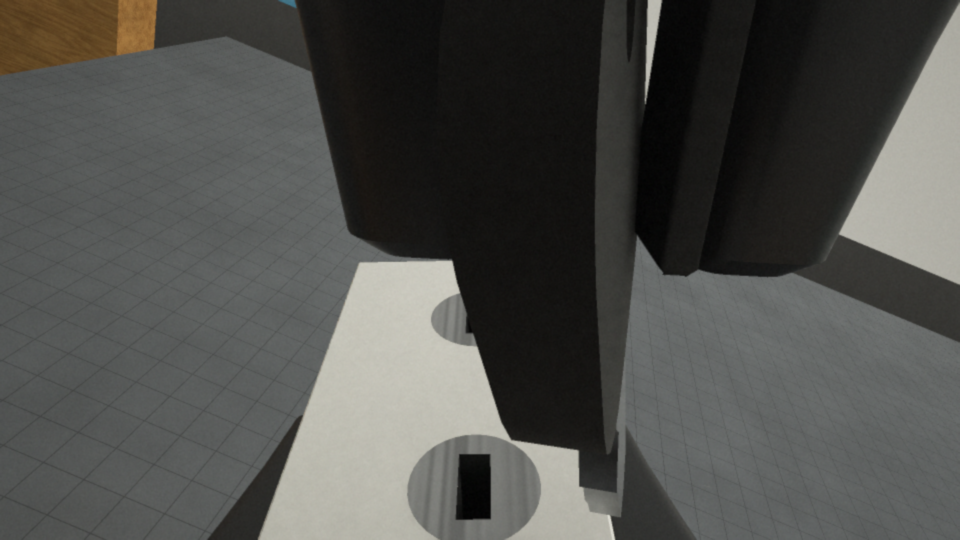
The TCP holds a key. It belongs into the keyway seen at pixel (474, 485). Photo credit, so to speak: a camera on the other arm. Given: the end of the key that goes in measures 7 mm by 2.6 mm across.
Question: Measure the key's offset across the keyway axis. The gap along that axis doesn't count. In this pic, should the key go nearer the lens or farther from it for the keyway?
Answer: Farther

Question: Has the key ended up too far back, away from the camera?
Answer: No

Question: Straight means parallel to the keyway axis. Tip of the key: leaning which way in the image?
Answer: Right

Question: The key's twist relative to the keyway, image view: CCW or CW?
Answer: CW

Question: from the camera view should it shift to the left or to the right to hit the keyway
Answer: to the left

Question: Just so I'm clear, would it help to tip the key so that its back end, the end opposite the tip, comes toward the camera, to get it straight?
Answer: No

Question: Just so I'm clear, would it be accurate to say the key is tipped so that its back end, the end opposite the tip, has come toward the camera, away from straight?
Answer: Yes

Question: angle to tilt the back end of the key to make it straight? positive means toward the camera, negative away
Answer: -17°

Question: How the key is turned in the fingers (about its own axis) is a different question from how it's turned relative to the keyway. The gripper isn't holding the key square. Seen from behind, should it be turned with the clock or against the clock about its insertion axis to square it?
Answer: It should be turned against the clock.

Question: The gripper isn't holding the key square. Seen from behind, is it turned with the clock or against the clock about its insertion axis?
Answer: It's turned with the clock.

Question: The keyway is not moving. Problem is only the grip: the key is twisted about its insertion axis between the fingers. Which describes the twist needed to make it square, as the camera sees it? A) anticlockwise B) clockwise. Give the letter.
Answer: A
